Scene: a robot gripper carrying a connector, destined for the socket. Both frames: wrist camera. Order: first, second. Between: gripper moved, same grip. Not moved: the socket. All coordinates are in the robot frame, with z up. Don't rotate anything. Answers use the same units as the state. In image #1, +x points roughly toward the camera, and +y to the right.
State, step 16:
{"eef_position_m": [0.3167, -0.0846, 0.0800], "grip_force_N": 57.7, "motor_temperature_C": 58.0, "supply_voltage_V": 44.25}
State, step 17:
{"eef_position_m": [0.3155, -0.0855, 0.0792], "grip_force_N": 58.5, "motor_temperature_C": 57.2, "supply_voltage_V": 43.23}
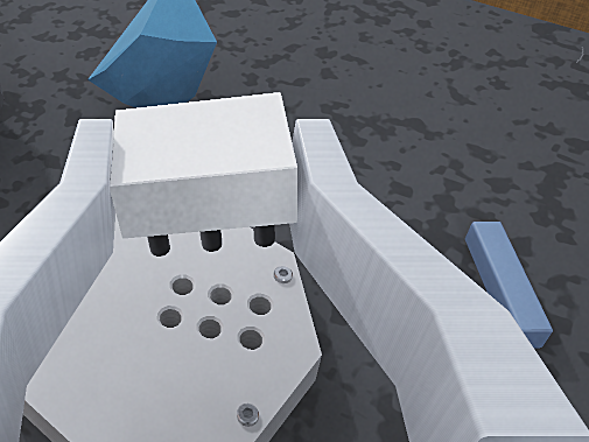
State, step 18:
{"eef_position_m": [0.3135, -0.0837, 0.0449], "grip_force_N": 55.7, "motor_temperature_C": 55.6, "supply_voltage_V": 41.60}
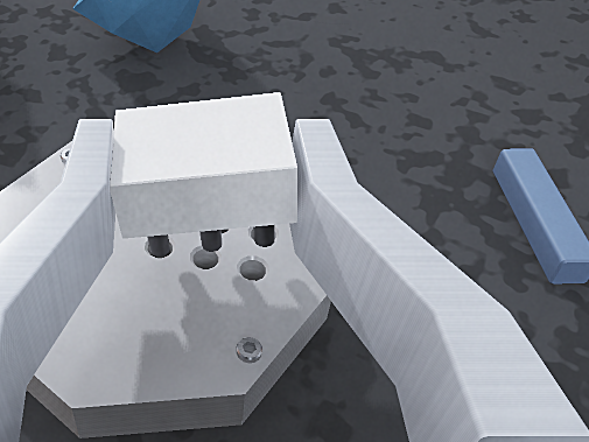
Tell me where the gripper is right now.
[0.3135, -0.0837, 0.0449]

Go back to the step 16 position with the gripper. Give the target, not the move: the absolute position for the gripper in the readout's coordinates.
[0.3167, -0.0846, 0.0800]
